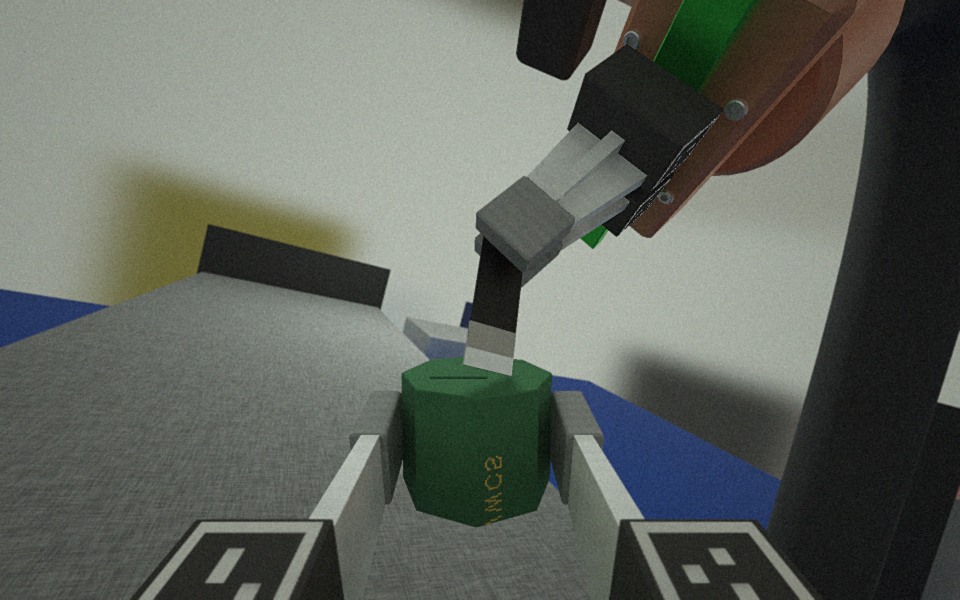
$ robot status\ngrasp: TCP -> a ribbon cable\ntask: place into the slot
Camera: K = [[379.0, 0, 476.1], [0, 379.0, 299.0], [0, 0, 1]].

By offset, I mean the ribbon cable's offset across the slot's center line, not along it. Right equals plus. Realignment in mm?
-6.5 mm

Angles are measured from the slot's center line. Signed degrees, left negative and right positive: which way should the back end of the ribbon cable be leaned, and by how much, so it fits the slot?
-8°

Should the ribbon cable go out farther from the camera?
Yes

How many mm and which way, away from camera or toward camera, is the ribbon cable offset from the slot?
1.5 mm toward the camera.

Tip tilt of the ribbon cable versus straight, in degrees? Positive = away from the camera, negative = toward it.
-26°

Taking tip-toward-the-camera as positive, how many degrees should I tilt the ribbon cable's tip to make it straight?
-26 degrees

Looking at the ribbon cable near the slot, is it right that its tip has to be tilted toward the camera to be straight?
No
